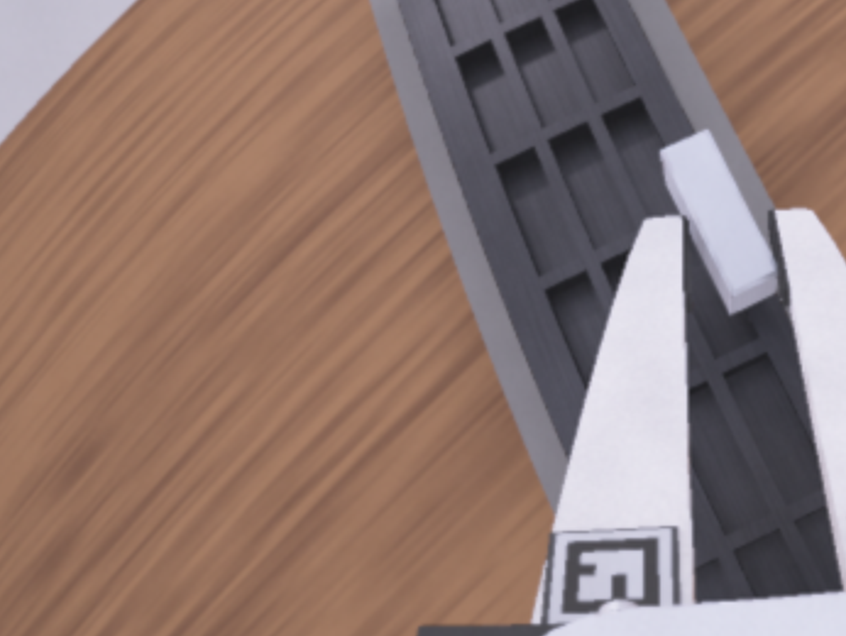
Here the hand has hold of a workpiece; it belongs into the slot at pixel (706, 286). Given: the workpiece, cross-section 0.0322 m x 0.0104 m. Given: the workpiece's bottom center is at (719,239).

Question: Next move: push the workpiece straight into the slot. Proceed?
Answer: Not yet. Swing the workpiece's back end 3° left and 9° away from the camera, pivoting on its bottom. Move the workpiece 6 mm left and 5 mm towards the camera. Then guide it straight in.
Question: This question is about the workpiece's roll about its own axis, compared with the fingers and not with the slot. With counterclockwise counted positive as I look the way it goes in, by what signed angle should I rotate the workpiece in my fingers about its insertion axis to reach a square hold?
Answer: -22°
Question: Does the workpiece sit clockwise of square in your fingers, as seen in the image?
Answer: No
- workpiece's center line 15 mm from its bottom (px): (719,222)
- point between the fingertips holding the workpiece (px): (728,220)
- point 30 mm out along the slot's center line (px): (690,239)
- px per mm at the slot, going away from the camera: 4.1
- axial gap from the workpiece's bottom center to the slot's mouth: 14 mm
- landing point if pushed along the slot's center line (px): (725,260)
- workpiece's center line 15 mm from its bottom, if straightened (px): (712,212)
